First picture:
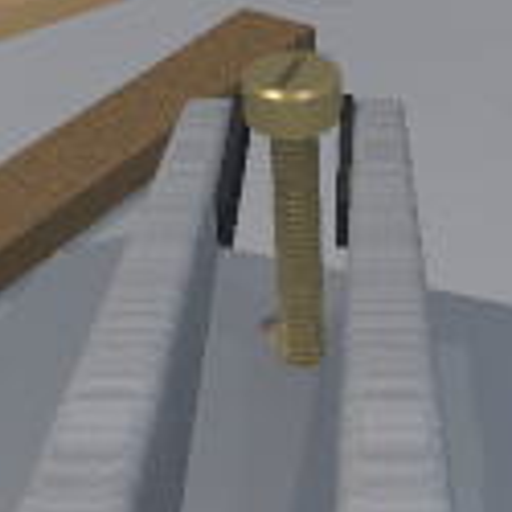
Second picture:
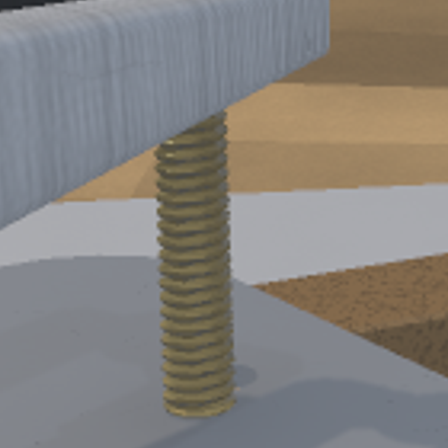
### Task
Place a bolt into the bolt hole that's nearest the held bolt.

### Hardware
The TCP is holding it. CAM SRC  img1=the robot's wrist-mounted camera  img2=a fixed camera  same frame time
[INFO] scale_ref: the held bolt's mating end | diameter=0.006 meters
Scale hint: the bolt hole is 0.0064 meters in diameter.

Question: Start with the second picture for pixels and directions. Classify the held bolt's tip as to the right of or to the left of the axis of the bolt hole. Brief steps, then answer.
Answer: Lower end at [199, 405], bolt hole at [219, 377]
Gap along the axis ≈ 0.2 mm
Pushed straight in, it lands at [199, 407]
Its miss has a component of 20.5 px to the left
Scale that way ≈ 12.29 px/mm
Offset = 20.5 / 12.29 = 1.7 mm
Final answer: left

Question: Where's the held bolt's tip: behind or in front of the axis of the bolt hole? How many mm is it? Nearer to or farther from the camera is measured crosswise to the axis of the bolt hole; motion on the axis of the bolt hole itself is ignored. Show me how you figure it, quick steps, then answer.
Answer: The second picture: lower end at [199, 405], bolt hole at [219, 377]
The first picture: lower end at [303, 355], bolt hole at [283, 327]
Let g be the gap along the axis, d the offset away from the second picture's camera, and s the offset to the right in the second picture
s ≈ -1.7 mm
In the second picture it looks -2.2 mm out along the axis: 0.93 g + 0.36 d = -2.2
In the first picture it looks 2.4 mm across the axis (right is positive): -0.57 d + 0.82 s = 2.4
Solving: g = 0.2 mm, d = -6.7 mm
Final answer: in front, 6.7 mm

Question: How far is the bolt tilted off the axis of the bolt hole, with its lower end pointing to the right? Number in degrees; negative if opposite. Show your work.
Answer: Lower end at [199, 405]
20 mm back along its center line: [192, 173]
If it were straight, that would be at [192, 173]
The difference has a component of 0.0 px to the left
At about 12.73 px/mm, that's 0.0 / 12.73 = 0.0 mm
Its tail end leans asin(0.0 / 20) = 0° that way
Final answer: 0
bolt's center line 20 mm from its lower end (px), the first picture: [297, 230]
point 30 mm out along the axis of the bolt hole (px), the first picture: [273, 136]
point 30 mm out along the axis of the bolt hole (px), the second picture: [208, 34]
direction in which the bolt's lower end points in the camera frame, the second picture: [-0.02, 0.97, 0.24]
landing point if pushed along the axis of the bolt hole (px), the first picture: [303, 356]
